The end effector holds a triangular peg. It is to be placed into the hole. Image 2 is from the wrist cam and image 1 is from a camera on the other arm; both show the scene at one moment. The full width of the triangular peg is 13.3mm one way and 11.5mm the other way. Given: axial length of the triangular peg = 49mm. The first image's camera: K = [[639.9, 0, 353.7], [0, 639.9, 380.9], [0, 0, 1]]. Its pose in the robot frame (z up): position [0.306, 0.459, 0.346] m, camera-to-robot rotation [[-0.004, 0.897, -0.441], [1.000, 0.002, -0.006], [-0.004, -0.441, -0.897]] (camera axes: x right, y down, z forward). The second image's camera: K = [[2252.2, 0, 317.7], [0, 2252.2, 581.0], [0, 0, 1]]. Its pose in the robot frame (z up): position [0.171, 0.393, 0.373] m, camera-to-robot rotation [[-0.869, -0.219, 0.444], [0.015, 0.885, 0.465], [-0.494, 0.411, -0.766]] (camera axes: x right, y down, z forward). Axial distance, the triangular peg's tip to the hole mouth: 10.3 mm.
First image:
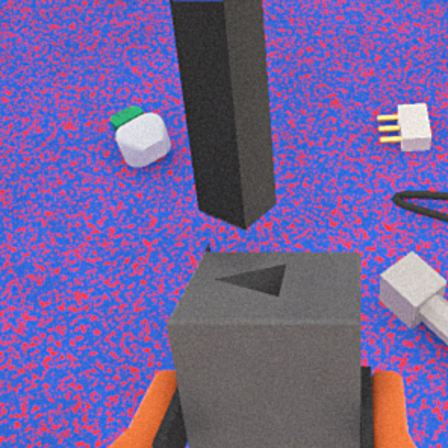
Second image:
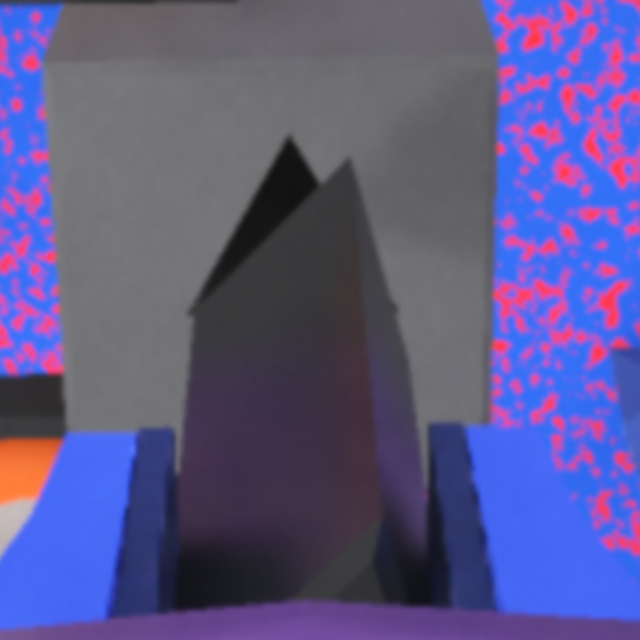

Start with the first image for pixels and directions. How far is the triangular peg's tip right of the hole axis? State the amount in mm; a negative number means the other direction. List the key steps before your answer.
Tip at (240, 218), hole at (259, 279)
Gap along the axis ≈ 10.3 mm
Pushed straight in, it lands at (246, 275)
Its miss has a component of 12.8 px left
Scale that way ≈ 5.77 px/mm
Offset = 12.8 / 5.77 = 2.2 mm
Answer: -2.2

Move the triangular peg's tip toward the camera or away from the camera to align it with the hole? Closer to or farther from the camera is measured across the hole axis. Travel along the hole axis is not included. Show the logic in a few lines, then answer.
The first image: tip at (240, 218), hole at (259, 279)
The second image: tip at (317, 272), hole at (291, 255)
Let g be the gap along the axis, d the offset away from the first image's camera, and s the offset to the right in the first image
s ≈ -2.2 mm
In the first image it looks 10.2 mm out along the axis: 0.91 g + 0.41 d = 10.2
In the second image it looks 1.5 mm across the axis (right is positive): 0.98 d + 0.18 s = 1.5
Solving: g = 10.3 mm, d = 1.9 mm
Answer: toward

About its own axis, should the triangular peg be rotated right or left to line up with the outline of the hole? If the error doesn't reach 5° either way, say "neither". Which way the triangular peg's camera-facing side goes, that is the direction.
right

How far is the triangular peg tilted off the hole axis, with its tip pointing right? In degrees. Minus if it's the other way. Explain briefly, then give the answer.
Tip at (240, 218)
30 mm back along its center line: (219, 12)
If it were straight, that would be at (219, 12)
The difference has a component of 0.0 px left
At about 7.18 px/mm, that's 0.0 / 7.18 = 0.0 mm
Its tail end leans asin(0.0 / 30) = 0° that way
Answer: 0
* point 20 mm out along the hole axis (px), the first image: (249, 161)
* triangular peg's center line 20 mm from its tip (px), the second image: (322, 404)
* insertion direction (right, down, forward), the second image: [-0.01, -0.46, 0.89]
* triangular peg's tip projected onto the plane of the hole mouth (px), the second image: (315, 216)
